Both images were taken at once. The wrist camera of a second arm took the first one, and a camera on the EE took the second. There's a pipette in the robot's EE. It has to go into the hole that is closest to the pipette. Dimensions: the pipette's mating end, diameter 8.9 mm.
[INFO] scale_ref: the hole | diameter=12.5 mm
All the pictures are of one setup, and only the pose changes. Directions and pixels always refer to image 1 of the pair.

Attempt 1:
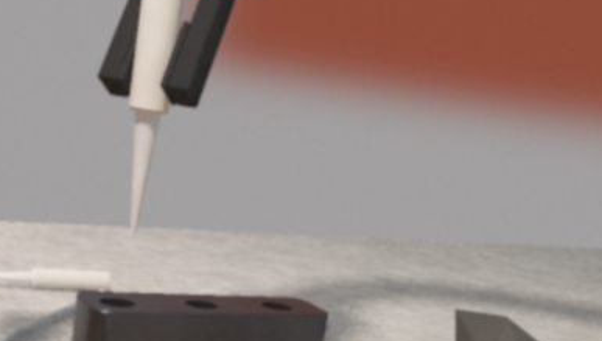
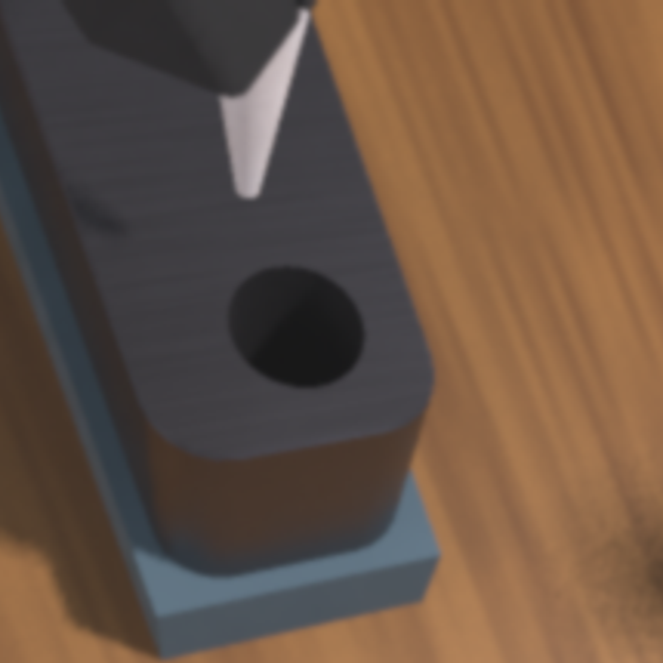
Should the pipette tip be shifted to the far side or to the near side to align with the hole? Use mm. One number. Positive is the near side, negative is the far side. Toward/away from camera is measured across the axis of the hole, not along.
4.9

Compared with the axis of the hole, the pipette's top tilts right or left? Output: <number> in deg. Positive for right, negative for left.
0

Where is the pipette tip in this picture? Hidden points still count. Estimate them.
(132, 234)

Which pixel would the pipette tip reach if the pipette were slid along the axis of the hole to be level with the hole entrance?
(124, 300)

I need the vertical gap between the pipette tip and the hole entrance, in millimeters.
24.1 mm

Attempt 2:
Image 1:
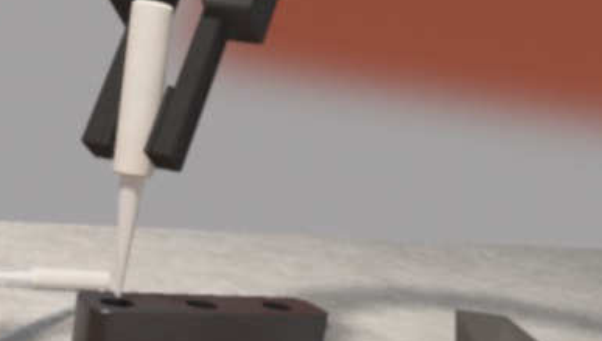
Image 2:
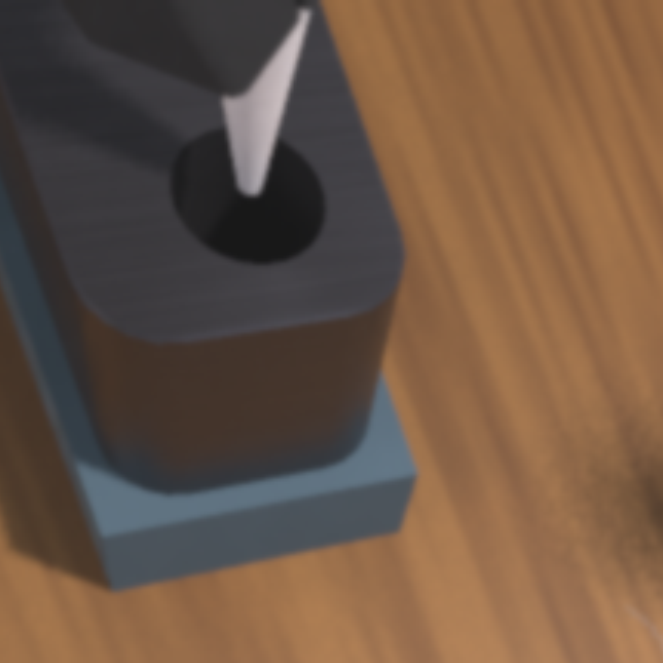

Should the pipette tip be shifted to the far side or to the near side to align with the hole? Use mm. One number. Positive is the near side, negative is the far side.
0.0

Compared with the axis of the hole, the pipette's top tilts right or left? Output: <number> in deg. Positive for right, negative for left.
0

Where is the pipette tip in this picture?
(118, 296)

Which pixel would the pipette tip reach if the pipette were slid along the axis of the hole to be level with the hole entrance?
(117, 302)

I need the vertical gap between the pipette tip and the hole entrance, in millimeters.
2.3 mm

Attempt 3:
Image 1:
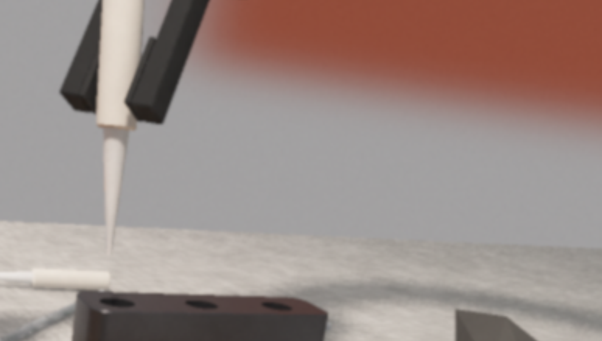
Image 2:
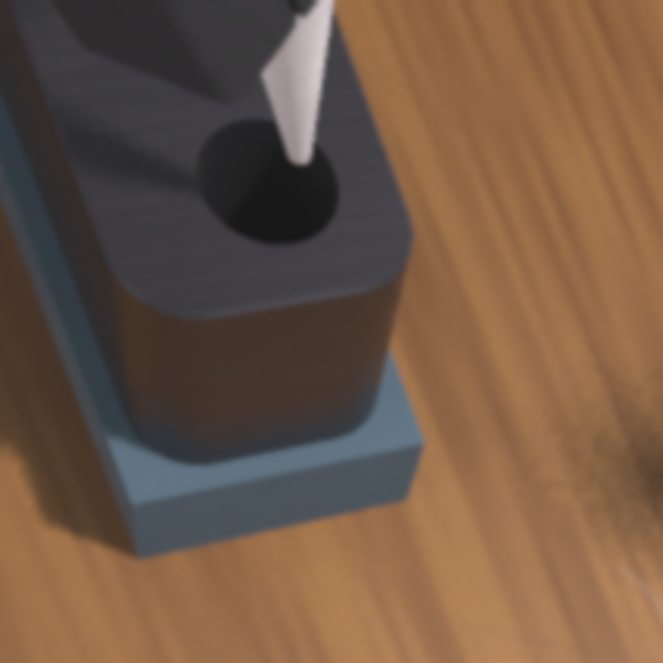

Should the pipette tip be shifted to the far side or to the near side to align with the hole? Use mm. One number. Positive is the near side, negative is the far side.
-2.1

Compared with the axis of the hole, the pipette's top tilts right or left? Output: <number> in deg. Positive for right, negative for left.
-3

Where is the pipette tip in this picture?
(108, 254)

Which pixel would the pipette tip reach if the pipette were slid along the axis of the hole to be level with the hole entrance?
(103, 302)

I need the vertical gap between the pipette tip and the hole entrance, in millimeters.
17.0 mm

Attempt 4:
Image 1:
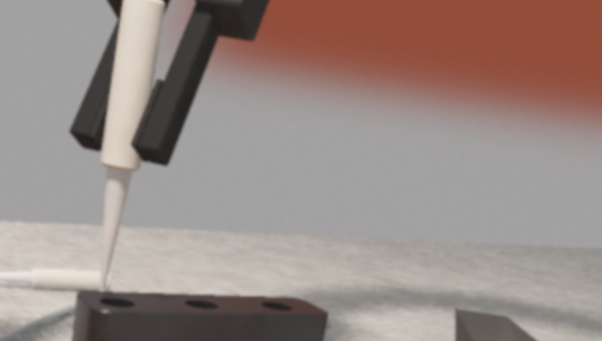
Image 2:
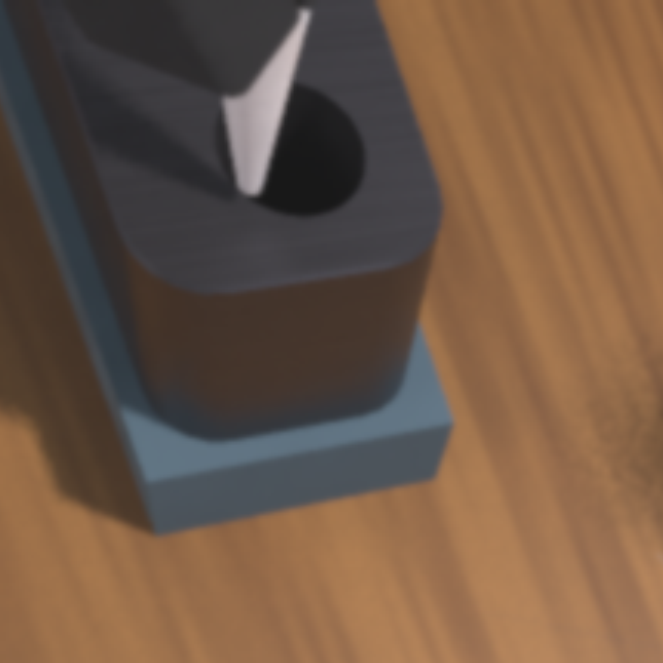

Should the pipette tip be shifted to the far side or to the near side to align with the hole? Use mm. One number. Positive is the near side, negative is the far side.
3.3

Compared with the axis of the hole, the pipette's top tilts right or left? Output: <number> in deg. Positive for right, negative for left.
2

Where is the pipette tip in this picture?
(102, 287)

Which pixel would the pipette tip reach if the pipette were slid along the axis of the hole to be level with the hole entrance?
(101, 298)

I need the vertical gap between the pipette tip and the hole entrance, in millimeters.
4.1 mm

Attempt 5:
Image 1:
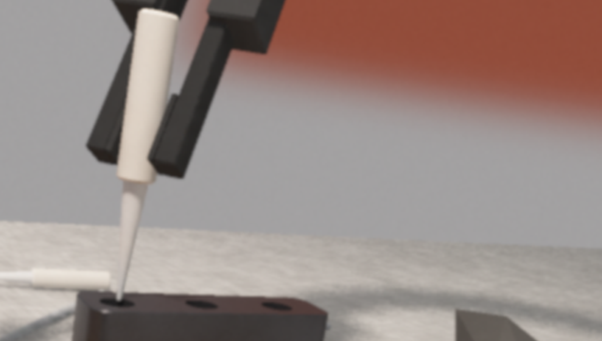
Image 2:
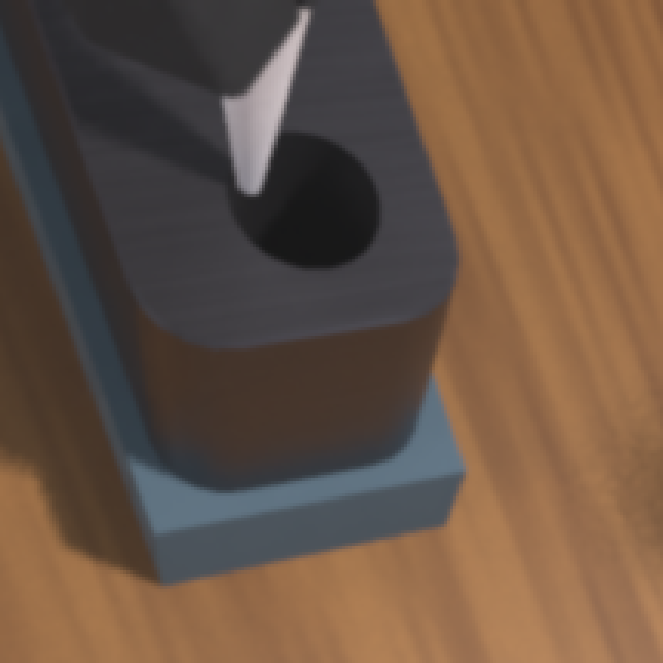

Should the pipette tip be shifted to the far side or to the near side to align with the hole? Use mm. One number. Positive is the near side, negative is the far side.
4.5

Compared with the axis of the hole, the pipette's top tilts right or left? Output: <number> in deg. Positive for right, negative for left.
1

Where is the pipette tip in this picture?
(119, 299)

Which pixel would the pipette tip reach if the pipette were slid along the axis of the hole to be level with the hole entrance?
(119, 299)

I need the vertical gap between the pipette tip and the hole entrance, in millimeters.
0.2 mm
